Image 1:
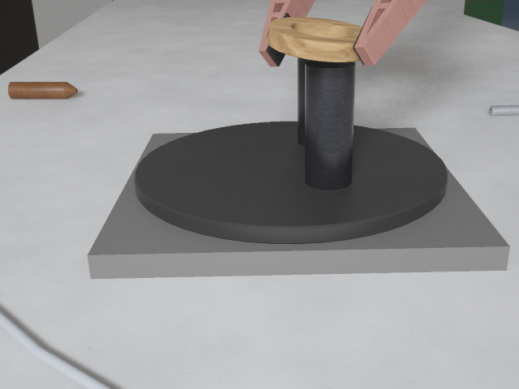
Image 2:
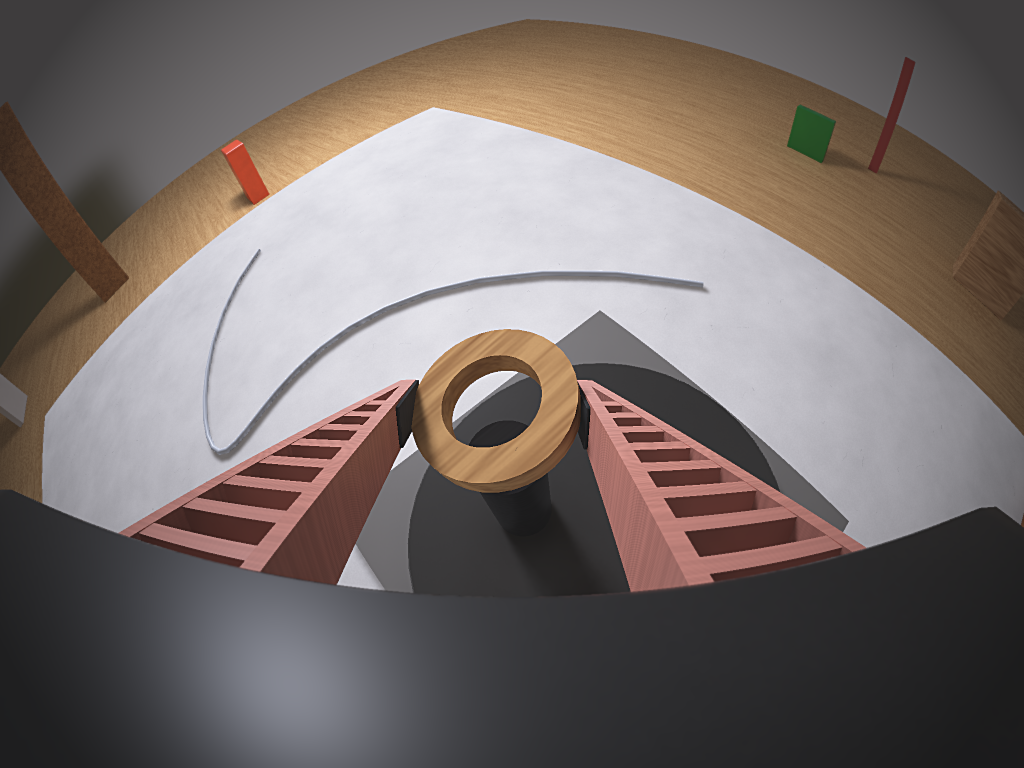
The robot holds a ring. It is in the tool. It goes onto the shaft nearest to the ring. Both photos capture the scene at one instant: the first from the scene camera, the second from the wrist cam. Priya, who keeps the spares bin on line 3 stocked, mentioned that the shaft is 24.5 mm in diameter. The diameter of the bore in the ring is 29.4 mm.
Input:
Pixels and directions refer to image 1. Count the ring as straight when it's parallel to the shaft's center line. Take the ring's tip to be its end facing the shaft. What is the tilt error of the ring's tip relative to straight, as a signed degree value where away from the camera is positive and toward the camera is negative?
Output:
+5°
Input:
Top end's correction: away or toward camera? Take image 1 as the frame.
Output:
away
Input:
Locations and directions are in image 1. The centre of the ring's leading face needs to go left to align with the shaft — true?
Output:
No
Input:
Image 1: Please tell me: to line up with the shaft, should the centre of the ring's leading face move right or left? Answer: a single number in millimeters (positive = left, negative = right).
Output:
-5.0
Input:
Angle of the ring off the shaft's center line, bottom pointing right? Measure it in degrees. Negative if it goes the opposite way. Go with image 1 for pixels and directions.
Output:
-7
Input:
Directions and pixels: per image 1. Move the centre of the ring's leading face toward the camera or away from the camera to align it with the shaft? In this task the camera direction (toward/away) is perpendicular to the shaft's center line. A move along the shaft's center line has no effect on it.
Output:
Away
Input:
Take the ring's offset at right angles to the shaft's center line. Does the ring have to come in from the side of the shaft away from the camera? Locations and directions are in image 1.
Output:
No
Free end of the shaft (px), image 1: x=330, y=63
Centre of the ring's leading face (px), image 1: x=319, y=47
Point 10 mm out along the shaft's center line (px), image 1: x=330, y=42
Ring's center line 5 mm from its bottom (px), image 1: x=321, y=36
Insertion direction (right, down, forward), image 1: [0.02, 0.93, 0.38]
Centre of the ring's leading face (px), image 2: x=498, y=412
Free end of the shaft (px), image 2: x=505, y=456
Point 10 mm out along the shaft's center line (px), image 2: x=500, y=442
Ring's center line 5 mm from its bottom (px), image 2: x=493, y=404
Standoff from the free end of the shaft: 9.1 mm
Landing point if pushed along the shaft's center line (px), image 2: x=502, y=426
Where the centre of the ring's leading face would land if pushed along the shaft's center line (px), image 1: x=319, y=66
